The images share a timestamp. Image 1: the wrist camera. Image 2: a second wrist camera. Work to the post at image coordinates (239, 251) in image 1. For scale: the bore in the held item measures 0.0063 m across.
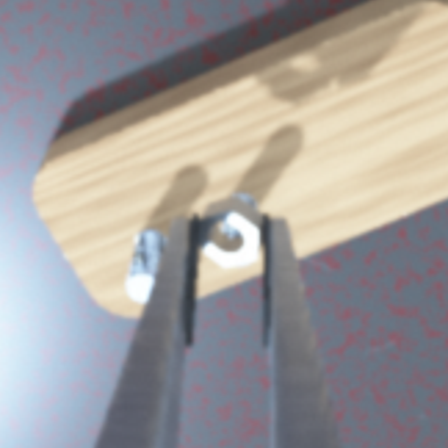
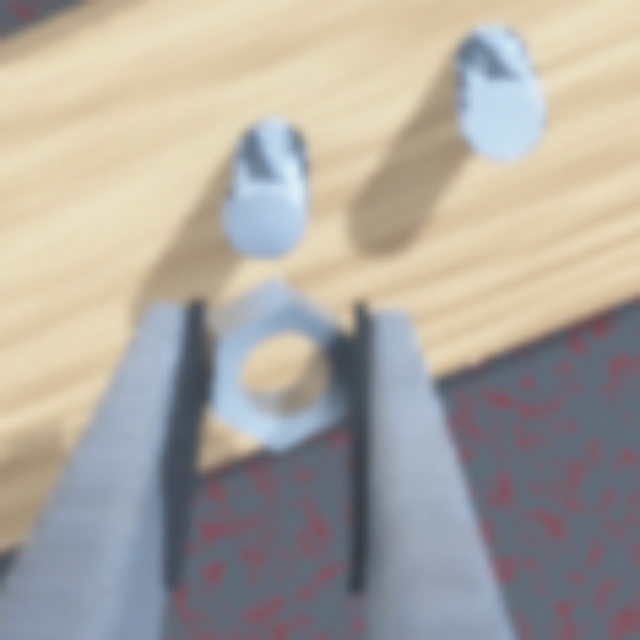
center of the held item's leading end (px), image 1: [236, 222]
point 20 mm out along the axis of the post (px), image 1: [237, 320]
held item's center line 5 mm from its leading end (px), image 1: [227, 238]
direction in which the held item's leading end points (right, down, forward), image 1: [0.26, -0.34, 0.90]
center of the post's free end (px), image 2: [264, 224]
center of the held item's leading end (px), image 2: [267, 350]
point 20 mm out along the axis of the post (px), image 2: [252, 339]
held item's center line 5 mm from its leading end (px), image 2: [284, 376]
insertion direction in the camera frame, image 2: [0.00, -0.38, 0.93]
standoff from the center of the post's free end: 3.7 mm
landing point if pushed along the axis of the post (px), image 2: [269, 329]
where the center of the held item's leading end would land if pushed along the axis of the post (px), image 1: [236, 210]
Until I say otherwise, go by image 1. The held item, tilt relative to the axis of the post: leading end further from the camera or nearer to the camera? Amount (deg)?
nearer, 3°
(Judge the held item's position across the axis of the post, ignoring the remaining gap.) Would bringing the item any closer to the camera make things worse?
Yes
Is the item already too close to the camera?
Yes
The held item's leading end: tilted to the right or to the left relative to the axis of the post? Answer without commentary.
right
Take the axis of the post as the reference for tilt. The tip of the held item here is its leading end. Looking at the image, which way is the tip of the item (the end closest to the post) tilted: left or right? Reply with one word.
right
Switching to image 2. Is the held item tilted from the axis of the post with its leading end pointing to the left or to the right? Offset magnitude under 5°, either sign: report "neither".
left
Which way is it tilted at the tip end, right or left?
left
